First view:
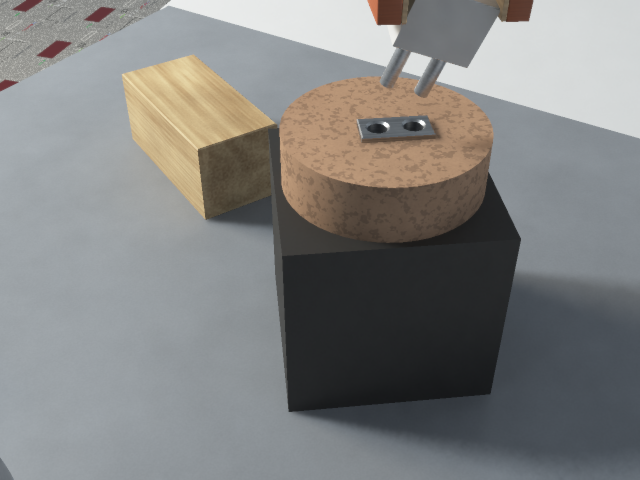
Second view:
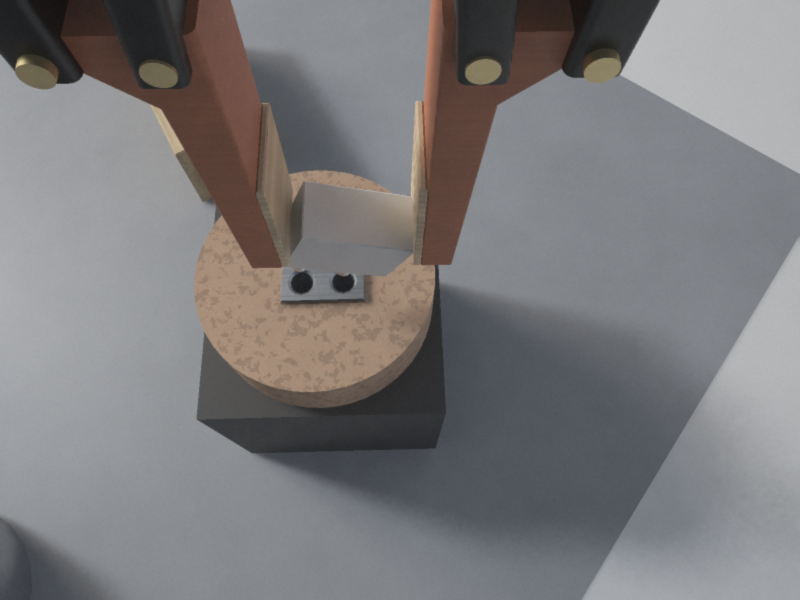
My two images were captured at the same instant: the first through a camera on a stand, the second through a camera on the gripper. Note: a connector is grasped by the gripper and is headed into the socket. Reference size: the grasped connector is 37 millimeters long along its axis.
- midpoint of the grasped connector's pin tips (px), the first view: (403, 88)
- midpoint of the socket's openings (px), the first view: (395, 125)
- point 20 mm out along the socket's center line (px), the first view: (399, 70)
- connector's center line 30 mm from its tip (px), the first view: (447, 6)
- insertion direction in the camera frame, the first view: [0.00, 0.78, 0.63]
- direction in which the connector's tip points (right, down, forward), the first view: [-0.36, 0.67, 0.65]
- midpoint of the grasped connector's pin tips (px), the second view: (321, 265)
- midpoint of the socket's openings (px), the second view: (322, 281)
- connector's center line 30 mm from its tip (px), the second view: (351, 227)
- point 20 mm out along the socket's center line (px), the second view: (312, 251)
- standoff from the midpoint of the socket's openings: 14 mm
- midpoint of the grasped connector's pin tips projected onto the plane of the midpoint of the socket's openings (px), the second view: (327, 286)
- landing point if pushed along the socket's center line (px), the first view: (401, 128)
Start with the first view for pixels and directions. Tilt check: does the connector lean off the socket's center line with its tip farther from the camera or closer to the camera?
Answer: farther
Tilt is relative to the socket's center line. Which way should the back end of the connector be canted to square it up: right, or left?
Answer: It should be canted left.
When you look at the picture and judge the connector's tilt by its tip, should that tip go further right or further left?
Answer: The tip should go further right.
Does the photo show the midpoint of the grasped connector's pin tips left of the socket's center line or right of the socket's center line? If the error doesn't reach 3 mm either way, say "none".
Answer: none
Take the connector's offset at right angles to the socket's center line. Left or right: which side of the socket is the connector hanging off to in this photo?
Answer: right
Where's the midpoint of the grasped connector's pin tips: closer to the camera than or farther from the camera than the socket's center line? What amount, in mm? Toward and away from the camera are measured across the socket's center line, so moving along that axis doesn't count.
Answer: closer, 1 mm
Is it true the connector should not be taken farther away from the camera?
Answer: No
